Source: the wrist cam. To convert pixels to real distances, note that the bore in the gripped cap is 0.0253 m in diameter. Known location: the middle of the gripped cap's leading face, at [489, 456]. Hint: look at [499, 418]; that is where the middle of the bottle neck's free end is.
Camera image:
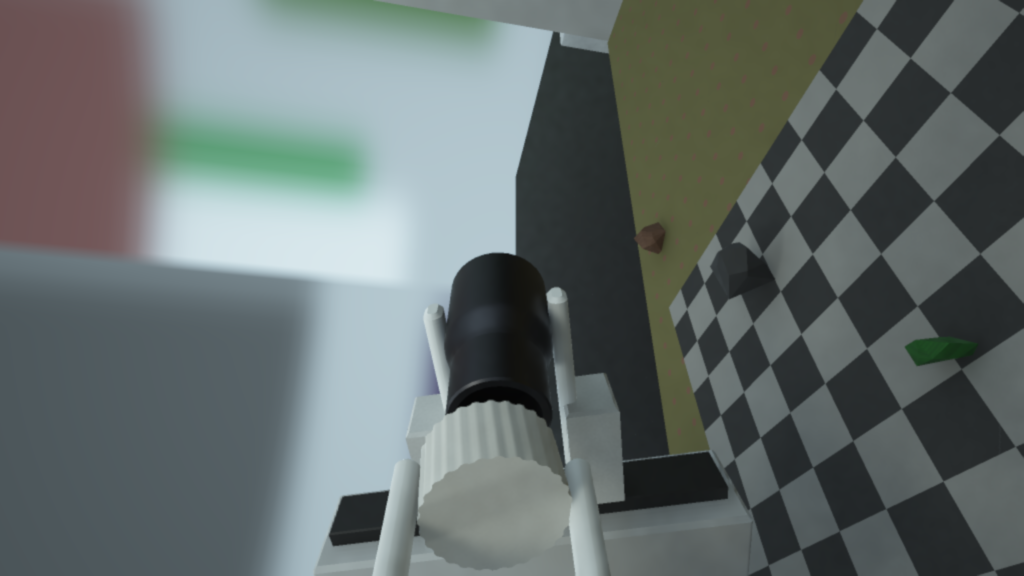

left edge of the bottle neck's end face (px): [447, 418]
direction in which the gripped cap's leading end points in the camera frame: [-0.12, -0.42, 0.90]
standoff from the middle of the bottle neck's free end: 8.0 mm
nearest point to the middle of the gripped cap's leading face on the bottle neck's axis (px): [499, 446]
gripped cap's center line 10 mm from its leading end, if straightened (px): [488, 496]
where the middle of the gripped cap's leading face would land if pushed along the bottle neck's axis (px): [489, 427]
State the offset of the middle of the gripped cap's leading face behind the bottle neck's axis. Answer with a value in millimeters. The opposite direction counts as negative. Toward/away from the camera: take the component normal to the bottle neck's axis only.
3.0
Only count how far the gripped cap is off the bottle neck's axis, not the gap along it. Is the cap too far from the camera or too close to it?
Too far from the camera, by 3.0 mm.
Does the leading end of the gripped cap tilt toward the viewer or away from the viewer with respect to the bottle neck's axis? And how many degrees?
8° away
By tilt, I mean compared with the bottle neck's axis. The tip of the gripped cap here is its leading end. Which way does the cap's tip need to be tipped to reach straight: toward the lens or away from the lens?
Toward the lens, by 8°.
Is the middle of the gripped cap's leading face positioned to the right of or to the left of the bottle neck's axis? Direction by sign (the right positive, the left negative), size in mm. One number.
-2.1
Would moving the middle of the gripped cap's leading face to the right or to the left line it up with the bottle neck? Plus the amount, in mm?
2.1 mm right
